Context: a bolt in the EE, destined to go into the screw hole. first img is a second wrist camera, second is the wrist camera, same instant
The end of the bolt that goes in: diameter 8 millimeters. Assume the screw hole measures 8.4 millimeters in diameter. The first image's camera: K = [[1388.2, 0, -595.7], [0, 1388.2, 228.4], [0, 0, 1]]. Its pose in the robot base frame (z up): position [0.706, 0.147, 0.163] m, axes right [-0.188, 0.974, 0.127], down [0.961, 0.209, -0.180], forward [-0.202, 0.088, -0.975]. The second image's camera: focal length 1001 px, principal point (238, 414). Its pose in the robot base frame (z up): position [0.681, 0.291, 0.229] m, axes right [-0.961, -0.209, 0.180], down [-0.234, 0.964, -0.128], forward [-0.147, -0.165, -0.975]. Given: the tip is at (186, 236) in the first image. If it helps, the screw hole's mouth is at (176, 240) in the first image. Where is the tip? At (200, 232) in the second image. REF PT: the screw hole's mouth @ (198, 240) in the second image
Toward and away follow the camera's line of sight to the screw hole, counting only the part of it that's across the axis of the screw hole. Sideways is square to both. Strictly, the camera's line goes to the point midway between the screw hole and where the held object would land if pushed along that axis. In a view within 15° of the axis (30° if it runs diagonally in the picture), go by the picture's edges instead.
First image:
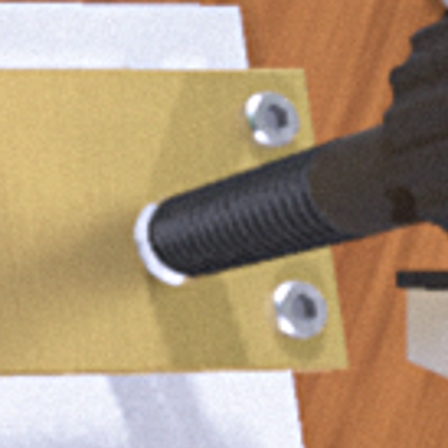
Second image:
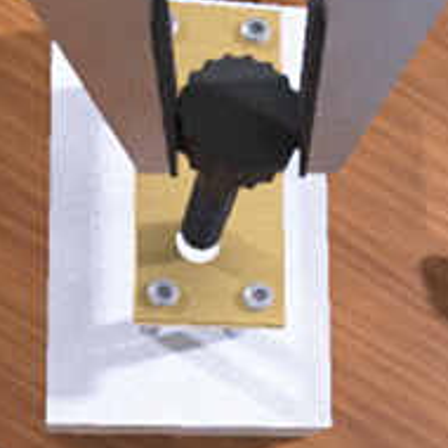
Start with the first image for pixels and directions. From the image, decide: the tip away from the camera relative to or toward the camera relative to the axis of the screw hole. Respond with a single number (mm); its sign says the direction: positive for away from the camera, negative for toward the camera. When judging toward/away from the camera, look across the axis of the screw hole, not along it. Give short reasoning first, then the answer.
The first image: tip at (186, 236), screw hole at (176, 240)
The second image: tip at (200, 232), screw hole at (198, 240)
Let g be the gap along the axis, d the offset away from the first image's camera, and s the offset downward in the first image
s ≈ -0.1 mm
In the first image it looks 0.8 mm out along the axis: 0.61 g + 0.79 d = 0.8
In the second image it looks 1.5 mm out along the axis: 0.33 g - 0.75 d - 0.57 s = 1.5
Solving: g = 2.4 mm, d = -0.9 mm
Answer: -0.9
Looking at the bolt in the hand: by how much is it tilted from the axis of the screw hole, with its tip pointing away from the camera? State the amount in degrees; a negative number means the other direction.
+6
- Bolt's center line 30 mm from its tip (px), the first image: (432, 164)
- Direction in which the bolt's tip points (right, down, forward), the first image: [-0.03, 0.18, 0.98]
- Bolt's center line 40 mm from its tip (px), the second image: (237, 125)
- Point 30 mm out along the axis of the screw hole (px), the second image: (225, 185)
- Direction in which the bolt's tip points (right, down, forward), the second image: [-0.18, 0.23, 0.96]
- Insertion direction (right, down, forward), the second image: [-0.18, 0.13, 0.98]
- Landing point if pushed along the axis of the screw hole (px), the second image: (198, 236)
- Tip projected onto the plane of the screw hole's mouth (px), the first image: (168, 241)
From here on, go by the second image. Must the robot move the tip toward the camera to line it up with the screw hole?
Yes
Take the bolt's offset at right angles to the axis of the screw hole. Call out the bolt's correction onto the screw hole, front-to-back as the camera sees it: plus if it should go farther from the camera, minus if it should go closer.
-0.7 mm
